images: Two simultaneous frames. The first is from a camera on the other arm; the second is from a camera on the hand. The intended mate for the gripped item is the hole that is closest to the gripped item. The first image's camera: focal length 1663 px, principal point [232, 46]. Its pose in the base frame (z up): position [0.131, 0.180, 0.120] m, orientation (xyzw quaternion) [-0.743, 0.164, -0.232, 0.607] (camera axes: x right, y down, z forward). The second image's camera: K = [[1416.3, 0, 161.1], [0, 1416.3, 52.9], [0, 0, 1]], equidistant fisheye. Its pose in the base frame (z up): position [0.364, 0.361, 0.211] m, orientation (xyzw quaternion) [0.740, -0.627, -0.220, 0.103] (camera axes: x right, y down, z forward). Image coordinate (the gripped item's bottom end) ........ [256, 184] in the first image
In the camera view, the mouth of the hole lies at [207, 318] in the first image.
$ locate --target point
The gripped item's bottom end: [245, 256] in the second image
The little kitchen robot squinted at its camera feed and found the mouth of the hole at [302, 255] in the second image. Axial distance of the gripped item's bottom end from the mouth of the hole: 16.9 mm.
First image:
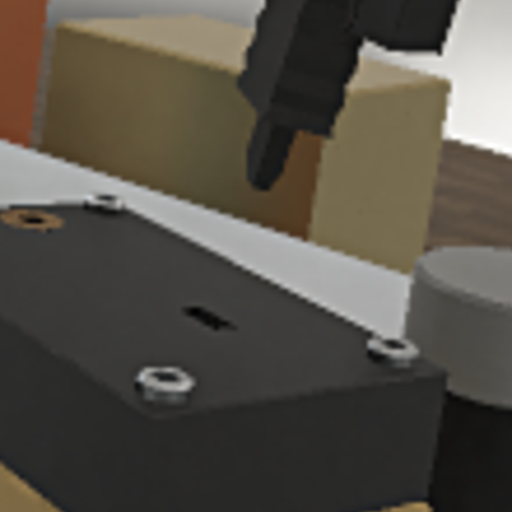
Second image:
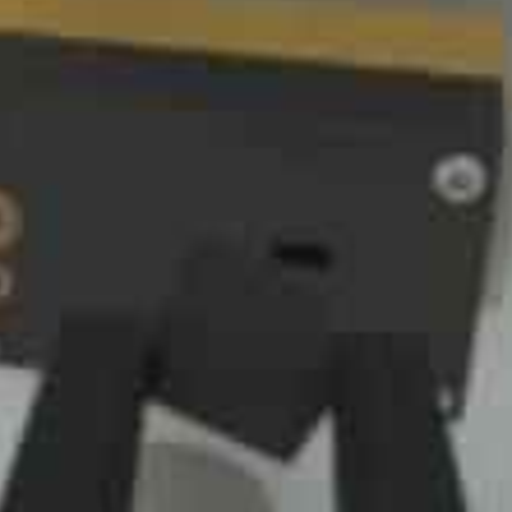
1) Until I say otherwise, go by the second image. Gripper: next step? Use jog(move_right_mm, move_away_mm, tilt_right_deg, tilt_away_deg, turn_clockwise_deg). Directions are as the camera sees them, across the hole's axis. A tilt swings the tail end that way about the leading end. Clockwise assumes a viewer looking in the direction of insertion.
jog(7.2, 9.3, -6, 8, -26)
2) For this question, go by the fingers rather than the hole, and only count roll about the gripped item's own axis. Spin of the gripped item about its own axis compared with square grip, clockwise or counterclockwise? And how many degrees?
clockwise, 25°
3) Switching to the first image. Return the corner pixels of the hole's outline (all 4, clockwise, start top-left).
[178, 309], [200, 306], [236, 327], [214, 329]
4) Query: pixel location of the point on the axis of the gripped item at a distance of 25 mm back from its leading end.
[313, 19]
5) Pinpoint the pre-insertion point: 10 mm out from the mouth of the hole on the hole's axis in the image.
[217, 248]
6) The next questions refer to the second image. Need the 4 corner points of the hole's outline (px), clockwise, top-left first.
[273, 240], [332, 246], [330, 269], [272, 263]
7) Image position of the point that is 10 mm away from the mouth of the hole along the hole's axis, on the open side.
[293, 296]
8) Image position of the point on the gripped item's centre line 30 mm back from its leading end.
[241, 382]
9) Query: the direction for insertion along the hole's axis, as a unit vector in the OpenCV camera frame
[0.20, -0.43, 0.88]
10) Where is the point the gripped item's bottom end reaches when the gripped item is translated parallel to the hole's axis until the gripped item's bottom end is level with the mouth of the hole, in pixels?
[263, 188]
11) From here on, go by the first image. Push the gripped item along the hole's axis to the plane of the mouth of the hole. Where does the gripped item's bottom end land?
[238, 298]
